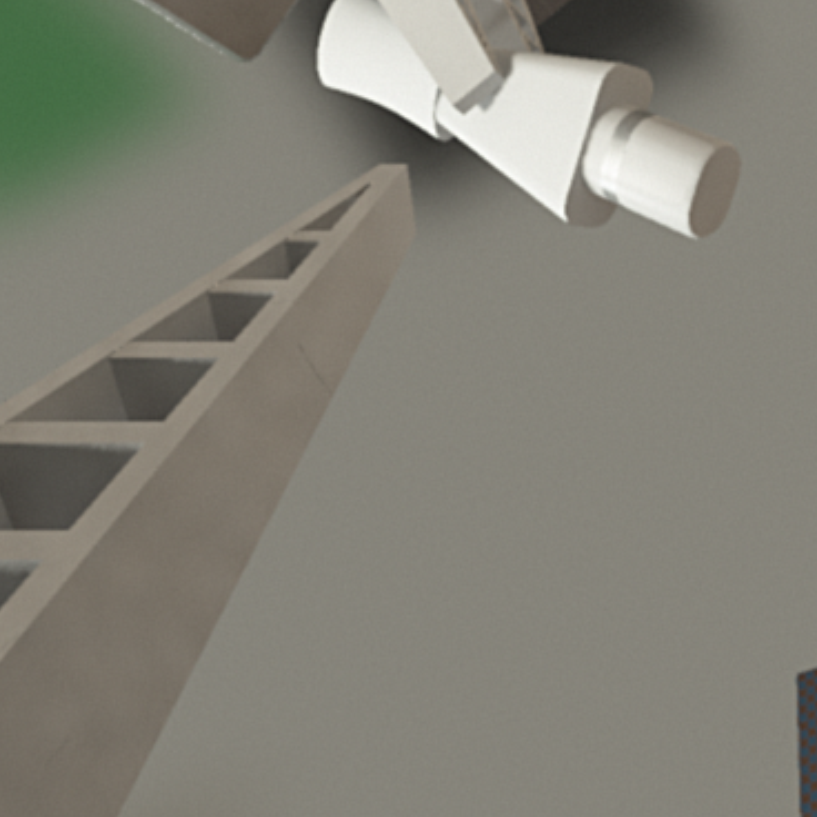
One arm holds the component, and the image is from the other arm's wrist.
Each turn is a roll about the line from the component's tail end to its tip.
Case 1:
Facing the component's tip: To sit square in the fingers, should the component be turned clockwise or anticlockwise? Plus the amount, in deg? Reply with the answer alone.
clockwise, 21°
